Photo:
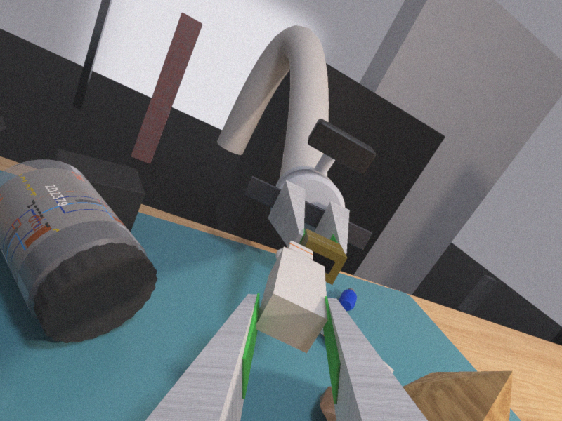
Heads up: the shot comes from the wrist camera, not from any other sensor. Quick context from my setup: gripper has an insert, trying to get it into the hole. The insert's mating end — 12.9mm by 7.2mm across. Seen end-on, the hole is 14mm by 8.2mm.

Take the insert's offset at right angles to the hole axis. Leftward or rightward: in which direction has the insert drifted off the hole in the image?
Leftward
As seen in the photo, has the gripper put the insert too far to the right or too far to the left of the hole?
It has put it too far to the left.
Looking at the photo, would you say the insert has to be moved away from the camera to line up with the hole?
Yes
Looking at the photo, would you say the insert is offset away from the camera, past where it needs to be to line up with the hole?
No
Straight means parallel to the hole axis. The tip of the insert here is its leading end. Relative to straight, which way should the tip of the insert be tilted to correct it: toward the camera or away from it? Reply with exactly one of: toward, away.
away
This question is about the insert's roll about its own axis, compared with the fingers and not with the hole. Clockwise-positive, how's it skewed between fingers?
+24°
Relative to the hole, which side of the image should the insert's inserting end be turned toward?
Left
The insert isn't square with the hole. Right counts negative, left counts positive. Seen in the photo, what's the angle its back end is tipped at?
5°
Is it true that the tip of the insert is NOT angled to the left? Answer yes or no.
yes
